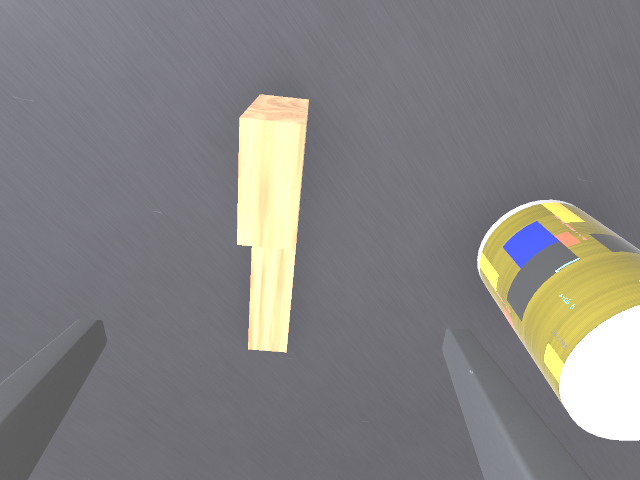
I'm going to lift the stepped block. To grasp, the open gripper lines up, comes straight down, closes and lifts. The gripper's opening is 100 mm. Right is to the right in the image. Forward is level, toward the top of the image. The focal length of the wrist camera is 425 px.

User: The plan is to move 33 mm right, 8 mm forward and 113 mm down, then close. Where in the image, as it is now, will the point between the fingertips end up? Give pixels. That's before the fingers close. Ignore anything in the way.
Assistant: (356, 184)

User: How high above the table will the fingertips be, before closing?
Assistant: 28 mm

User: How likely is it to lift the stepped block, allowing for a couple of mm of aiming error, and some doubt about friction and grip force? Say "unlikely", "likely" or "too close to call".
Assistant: unlikely
